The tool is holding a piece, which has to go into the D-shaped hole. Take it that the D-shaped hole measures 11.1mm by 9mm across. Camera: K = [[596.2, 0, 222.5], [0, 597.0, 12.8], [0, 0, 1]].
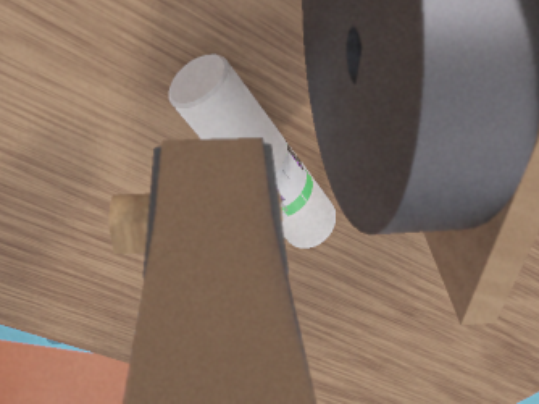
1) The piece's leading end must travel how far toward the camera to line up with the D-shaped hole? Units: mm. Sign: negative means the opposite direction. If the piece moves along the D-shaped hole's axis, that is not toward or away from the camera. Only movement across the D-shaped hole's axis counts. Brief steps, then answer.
Tip at (279, 219), D-shaped hole at (354, 55)
Gap along the axis ≈ 16.8 mm
Pushed straight in, it lands at (378, 214)
Its miss has a component of 9.6 px toward the camera
Scale that way ≈ 1.61 px/mm
Offset = 9.6 / 1.61 = 6.0 mm
So: -6.0
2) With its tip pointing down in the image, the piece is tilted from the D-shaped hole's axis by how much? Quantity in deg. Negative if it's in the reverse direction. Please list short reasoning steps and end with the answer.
Tip at (279, 219)
20 mm back along its center line: (160, 223)
If it were straight, that would be at (160, 225)
The difference has a component of 1.9 px up in the image
At about 6.32 px/mm, that's 1.9 / 6.32 = 0.3 mm
Its rear end leans asin(0.3 / 20) = 1° that way, so its tip points down in the image
So: 1
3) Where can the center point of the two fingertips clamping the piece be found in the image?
(213, 183)
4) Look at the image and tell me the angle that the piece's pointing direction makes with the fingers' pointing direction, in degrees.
90 degrees
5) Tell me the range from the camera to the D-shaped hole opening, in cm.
11.5 cm
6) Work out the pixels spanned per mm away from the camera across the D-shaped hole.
1.6
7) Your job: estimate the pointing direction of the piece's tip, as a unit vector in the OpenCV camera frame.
[1.00, -0.03, 0.02]
